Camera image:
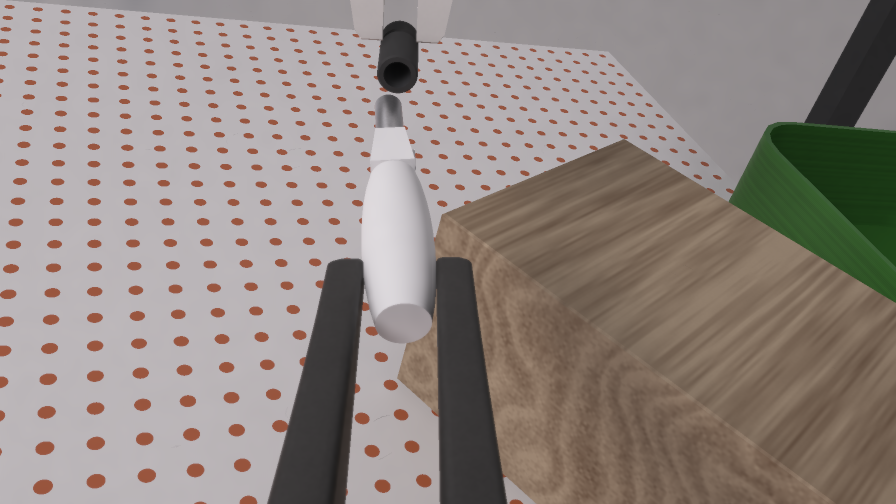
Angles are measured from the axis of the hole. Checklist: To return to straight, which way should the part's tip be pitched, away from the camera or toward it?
The tip should be pitched 5.9° away from the camera.

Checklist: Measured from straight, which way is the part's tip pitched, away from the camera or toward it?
The tip is pitched 5.9° toward the camera.

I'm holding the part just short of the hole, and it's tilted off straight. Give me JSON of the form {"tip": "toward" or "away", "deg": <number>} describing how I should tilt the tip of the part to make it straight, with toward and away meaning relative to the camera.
{"tip": "away", "deg": 5.9}

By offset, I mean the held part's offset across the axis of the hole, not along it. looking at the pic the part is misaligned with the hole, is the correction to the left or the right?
to the right

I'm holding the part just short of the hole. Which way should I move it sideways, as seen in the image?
Right.

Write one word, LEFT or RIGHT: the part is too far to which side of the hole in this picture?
LEFT

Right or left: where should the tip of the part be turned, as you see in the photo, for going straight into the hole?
right

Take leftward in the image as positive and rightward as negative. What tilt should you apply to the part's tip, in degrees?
-4.6°

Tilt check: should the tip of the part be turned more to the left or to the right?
right

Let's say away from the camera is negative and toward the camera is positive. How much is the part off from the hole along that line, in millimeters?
-4.6 mm

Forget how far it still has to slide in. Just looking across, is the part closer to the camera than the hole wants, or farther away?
farther away

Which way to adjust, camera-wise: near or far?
Near.
